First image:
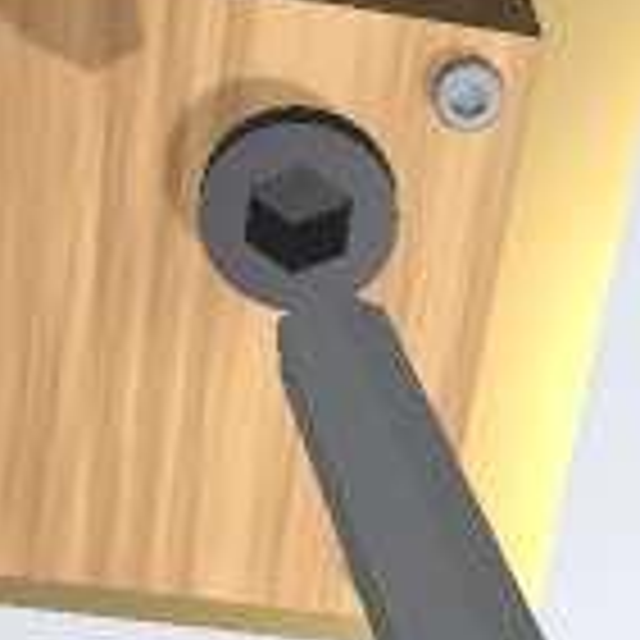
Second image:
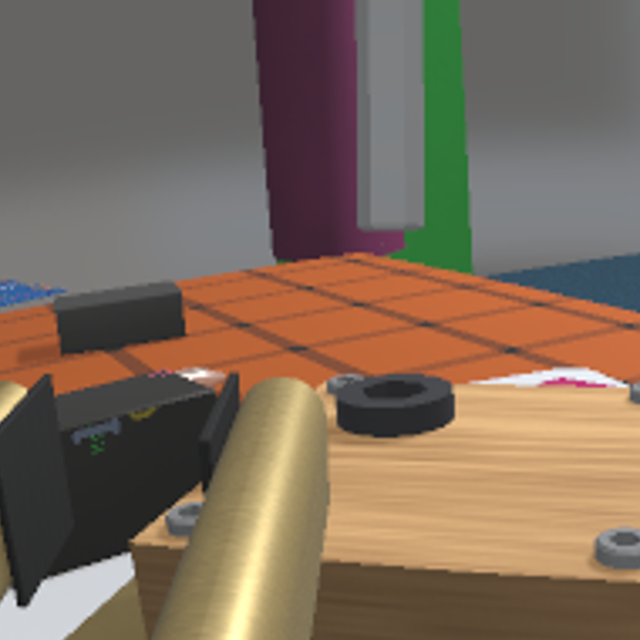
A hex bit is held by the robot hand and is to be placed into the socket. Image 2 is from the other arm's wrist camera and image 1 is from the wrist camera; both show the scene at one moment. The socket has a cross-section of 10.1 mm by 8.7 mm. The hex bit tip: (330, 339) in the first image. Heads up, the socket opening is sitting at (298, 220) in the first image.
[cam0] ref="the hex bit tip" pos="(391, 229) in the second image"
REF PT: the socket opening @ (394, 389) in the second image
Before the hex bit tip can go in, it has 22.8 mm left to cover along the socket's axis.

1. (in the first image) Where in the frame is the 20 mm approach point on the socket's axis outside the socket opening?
(294, 317)
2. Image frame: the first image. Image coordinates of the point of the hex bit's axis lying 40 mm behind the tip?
(453, 631)
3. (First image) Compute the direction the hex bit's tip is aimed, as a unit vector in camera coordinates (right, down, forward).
[-0.26, -0.51, 0.82]
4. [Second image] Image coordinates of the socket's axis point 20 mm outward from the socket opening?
(385, 252)
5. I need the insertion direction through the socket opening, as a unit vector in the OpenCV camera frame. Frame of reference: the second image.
[0.06, 0.94, 0.33]
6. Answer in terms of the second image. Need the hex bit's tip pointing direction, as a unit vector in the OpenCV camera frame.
[0.01, 0.99, 0.15]
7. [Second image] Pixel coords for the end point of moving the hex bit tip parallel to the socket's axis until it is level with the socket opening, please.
(400, 384)
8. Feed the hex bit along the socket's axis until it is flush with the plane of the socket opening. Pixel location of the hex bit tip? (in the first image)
(331, 226)
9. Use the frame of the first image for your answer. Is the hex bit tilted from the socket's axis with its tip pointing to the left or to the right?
left
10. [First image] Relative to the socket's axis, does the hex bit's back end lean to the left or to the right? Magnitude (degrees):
right, 10.7 deg
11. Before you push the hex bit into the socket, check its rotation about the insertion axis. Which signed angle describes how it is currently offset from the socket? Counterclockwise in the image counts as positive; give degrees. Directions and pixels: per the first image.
+11.1°
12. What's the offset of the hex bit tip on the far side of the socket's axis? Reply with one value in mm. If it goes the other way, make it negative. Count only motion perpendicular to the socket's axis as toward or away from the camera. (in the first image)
0
